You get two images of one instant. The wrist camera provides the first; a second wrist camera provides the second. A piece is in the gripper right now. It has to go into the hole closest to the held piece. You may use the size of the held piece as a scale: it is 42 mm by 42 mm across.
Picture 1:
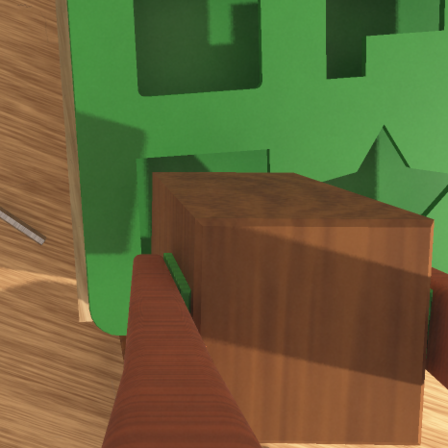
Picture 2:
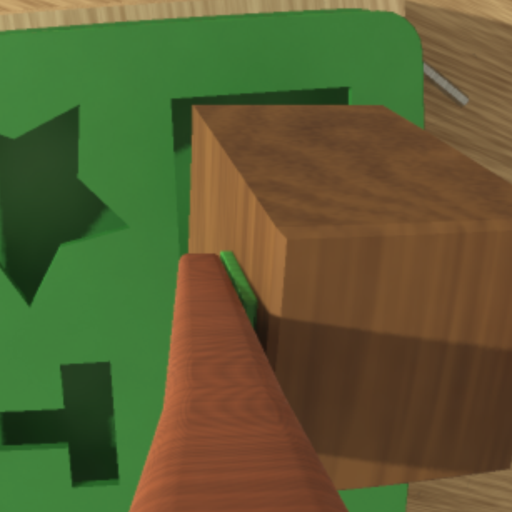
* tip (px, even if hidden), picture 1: (220, 240)
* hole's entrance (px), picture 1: (205, 218)
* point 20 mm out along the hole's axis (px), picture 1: (219, 234)
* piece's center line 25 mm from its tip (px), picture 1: (239, 260)
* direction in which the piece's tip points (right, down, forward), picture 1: [0.03, -0.10, 0.99]
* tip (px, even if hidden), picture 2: (283, 197)
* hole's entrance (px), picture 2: (266, 182)
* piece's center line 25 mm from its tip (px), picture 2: (313, 236)
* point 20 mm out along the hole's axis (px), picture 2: (283, 203)
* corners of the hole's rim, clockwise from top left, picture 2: (170, 98), (351, 86), (353, 260), (180, 276)
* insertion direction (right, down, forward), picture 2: [0.00, -0.17, 0.99]
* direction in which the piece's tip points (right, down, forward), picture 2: [-0.03, -0.23, 0.97]
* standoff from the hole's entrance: 20.7 mm
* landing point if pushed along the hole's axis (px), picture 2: (265, 177)
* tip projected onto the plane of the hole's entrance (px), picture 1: (205, 222)
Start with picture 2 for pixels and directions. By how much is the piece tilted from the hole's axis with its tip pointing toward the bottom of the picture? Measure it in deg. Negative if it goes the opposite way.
-4
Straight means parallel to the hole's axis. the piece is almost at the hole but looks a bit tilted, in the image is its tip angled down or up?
its tip is angled up.
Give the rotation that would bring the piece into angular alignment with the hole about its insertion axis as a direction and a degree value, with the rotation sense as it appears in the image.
anticlockwise 4 deg
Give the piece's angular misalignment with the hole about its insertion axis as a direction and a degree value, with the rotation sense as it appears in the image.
clockwise 4 deg
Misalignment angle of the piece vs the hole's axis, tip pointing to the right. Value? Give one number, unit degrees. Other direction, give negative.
-2
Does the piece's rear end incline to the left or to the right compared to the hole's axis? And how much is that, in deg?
2° right
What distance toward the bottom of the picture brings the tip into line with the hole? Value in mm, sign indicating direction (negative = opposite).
1.5
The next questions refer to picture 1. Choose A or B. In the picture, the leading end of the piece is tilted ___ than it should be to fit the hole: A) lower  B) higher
A
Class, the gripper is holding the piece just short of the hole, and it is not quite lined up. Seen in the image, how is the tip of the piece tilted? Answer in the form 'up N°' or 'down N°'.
down 4°
